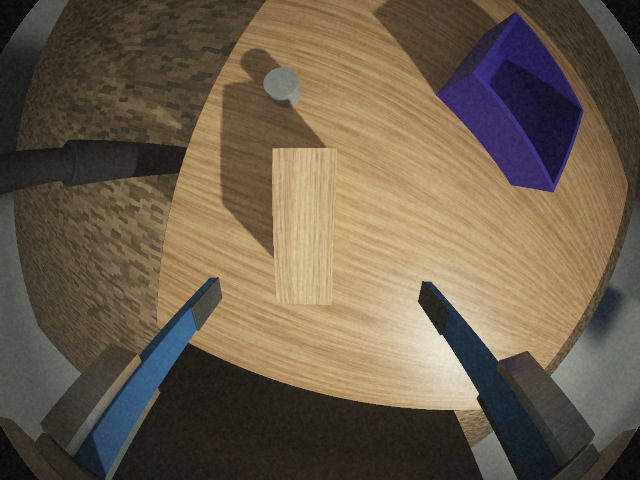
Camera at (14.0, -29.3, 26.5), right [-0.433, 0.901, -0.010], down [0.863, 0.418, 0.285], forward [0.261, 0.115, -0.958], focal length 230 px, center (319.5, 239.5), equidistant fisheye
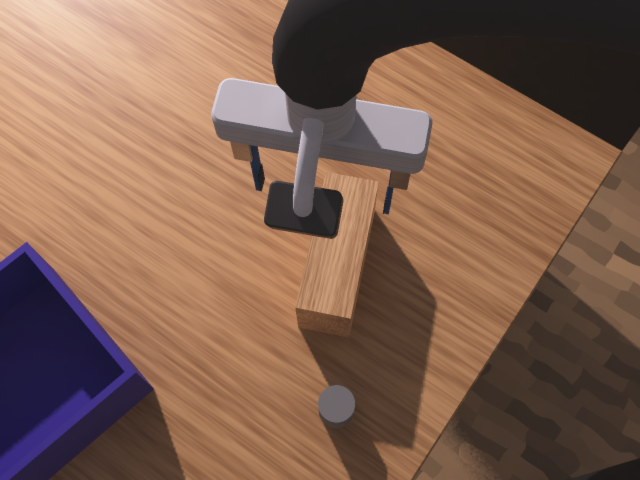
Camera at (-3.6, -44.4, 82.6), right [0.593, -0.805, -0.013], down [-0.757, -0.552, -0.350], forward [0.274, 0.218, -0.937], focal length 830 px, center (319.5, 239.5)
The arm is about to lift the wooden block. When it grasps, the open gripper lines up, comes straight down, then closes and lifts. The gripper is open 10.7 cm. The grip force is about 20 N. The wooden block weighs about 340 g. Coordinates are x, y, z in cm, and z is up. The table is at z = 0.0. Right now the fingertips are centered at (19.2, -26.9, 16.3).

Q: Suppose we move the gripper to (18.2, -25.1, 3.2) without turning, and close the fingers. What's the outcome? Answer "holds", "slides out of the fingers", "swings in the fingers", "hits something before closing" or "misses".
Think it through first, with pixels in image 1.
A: Open fingertips: (289, 227) and (390, 229)
Their height above the table: 3.2 cm
Way in: a finger hits the wooden block at (282, 245).
Answer: hits something before closing

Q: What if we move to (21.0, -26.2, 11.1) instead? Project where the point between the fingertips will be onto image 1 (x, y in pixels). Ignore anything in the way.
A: (318, 280)

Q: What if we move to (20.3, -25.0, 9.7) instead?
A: (335, 271)

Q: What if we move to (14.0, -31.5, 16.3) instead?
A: (276, 155)

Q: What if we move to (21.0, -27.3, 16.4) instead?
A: (298, 315)

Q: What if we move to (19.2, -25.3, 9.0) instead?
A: (338, 255)

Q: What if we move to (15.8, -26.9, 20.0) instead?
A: (368, 264)

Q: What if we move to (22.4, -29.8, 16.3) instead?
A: (247, 315)

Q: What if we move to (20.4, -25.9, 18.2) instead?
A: (327, 339)
